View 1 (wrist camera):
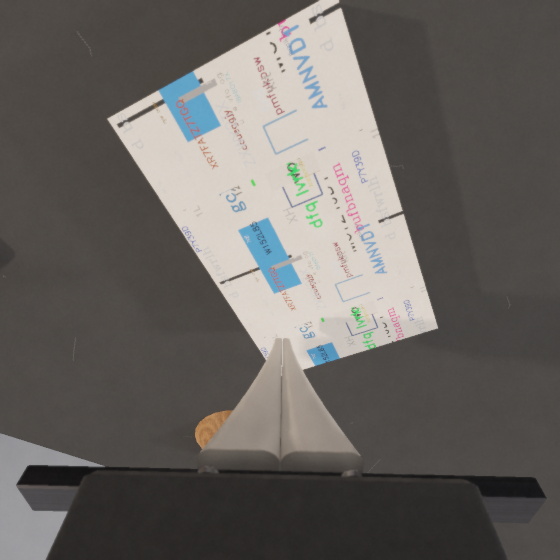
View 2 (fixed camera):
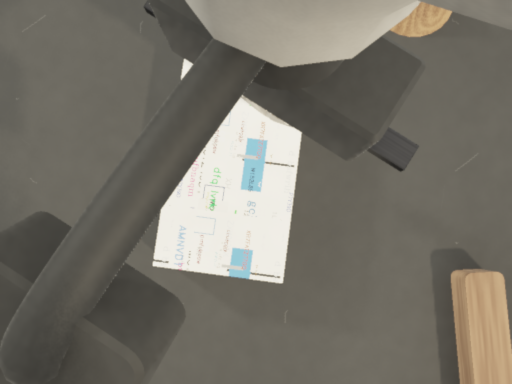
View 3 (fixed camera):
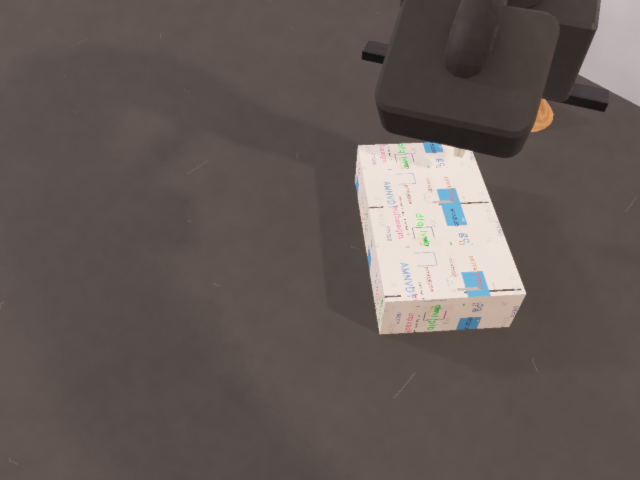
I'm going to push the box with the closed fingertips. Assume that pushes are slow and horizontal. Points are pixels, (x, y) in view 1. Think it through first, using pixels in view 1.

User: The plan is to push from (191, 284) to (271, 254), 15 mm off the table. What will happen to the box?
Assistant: Center of mass: (297, 221)
Looking along the push, its line passes 11 mm right of the center of mass.
Pushing on the right turns it counterclockwise.
Answer: It slides, and turns counterclockwise by about 5° (seen from above).
